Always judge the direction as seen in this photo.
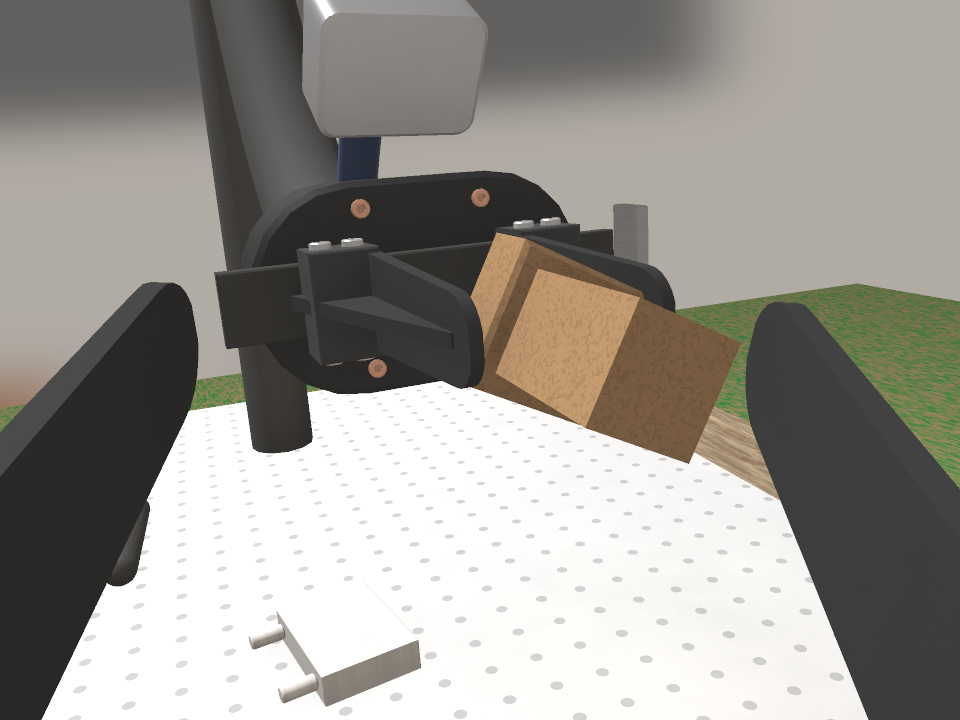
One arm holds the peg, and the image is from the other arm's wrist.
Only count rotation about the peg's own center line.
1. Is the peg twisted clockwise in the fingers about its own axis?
yes
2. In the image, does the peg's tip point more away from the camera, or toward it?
toward
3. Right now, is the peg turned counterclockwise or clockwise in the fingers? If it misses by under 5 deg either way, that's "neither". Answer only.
clockwise
